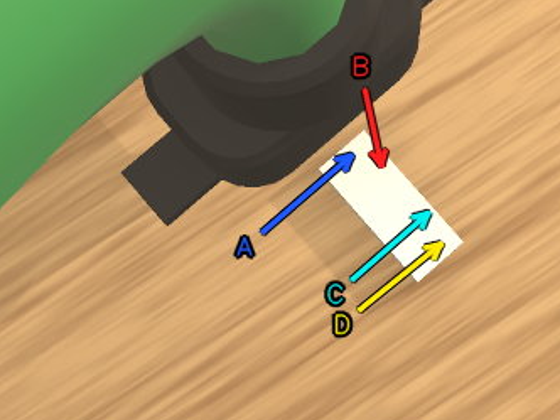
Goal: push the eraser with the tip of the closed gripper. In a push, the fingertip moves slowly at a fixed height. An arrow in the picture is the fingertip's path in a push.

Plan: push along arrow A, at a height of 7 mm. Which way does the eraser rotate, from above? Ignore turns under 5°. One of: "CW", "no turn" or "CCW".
CW
